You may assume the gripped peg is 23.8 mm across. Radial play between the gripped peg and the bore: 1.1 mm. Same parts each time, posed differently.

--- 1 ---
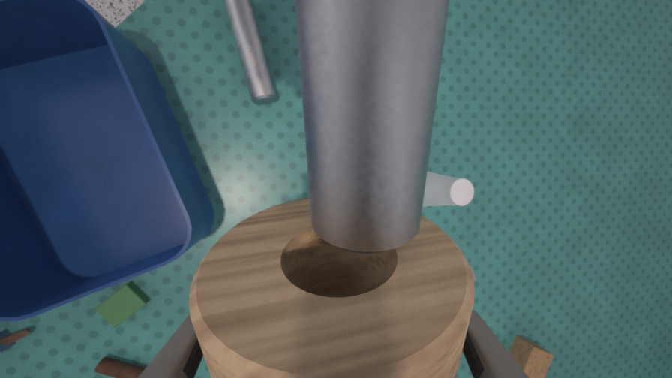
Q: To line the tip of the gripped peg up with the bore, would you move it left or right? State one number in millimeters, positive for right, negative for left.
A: -6
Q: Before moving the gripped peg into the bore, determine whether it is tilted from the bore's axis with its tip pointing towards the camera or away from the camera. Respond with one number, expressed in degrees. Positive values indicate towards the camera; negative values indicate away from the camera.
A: -1
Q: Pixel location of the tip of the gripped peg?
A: (364, 225)
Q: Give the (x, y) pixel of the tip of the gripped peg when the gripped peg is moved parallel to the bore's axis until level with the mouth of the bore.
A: (364, 245)

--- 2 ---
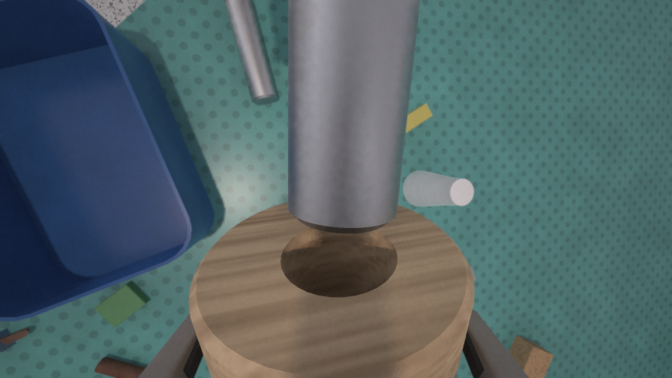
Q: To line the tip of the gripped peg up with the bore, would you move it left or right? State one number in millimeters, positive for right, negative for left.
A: -1
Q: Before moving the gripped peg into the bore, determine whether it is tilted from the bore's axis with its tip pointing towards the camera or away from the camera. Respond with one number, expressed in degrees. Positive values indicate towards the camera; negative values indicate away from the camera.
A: 9
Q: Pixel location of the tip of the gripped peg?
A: (341, 215)
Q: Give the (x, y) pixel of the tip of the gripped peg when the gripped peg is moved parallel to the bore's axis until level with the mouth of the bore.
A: (342, 245)
